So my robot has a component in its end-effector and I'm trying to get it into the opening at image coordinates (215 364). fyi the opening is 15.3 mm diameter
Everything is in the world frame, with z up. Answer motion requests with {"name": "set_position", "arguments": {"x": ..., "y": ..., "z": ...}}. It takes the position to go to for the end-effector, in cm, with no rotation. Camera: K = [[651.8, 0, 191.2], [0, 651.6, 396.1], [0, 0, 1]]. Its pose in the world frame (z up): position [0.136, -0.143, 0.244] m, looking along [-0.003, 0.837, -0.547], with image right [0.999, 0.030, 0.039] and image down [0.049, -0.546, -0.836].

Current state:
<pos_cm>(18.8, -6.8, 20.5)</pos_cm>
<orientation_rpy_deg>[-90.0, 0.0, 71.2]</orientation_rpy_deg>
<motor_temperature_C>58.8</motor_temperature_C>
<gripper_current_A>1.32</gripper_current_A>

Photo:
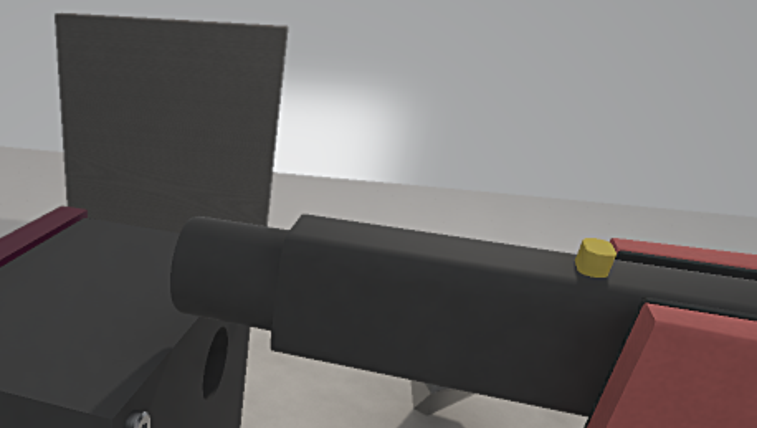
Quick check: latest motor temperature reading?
58.8 C

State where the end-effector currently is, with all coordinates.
(18.8, -6.8, 20.5)
